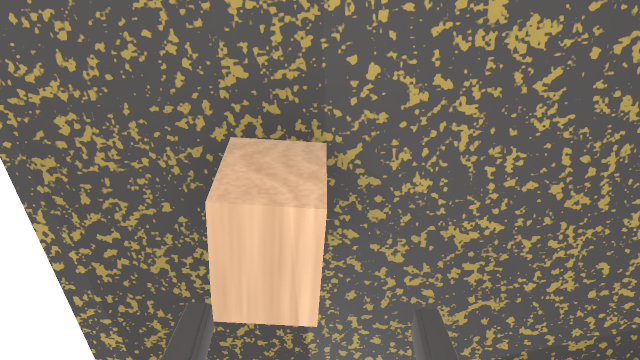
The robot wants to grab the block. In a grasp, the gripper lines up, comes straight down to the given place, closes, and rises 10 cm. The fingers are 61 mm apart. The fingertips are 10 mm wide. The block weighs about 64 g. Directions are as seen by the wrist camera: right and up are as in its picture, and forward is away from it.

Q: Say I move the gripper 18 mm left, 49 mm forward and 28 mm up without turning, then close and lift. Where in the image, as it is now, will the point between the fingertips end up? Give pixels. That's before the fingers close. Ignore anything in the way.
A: (269, 214)

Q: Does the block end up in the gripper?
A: Yes.

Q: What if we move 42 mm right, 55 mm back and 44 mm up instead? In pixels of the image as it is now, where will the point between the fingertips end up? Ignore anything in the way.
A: (523, 168)

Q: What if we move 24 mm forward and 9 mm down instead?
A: (313, 324)
